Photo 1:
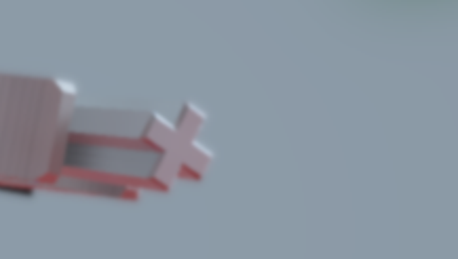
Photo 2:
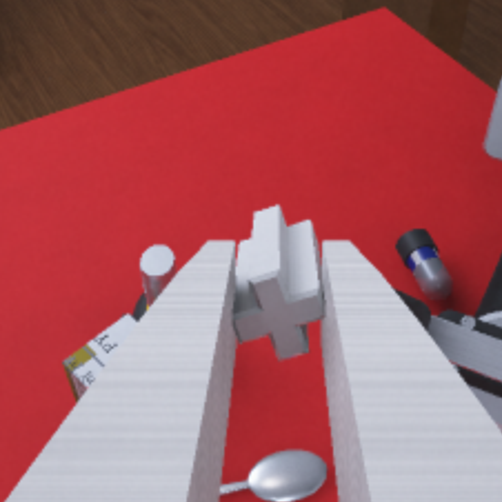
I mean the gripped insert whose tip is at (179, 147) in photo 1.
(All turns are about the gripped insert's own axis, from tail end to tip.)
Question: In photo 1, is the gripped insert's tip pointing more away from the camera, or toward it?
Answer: Toward

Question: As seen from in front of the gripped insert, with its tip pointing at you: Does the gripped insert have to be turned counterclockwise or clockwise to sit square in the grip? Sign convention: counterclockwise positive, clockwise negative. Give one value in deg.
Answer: 18.7
